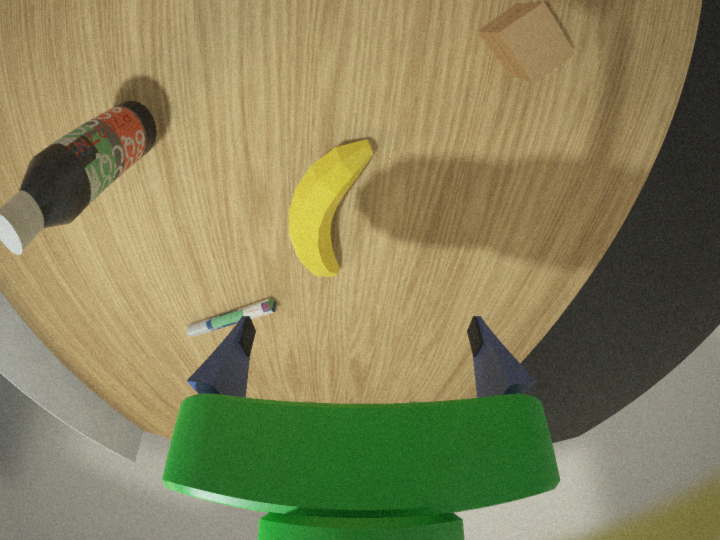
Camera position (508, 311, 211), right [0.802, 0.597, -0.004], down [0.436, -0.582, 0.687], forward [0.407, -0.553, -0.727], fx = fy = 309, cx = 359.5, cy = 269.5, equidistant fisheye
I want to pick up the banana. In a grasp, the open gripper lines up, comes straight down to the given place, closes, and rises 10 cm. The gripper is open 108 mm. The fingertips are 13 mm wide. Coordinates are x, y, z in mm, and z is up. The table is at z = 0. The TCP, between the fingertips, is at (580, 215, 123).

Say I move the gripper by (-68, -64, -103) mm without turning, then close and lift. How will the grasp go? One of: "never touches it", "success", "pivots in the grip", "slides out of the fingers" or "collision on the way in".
collision on the way in

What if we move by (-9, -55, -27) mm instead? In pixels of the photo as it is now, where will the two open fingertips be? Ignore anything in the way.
(222, 323) and (383, 327)

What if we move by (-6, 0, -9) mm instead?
(246, 304) and (458, 305)

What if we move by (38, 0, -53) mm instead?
(325, 280) and (484, 279)

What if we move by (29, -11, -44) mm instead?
(304, 293) and (468, 292)
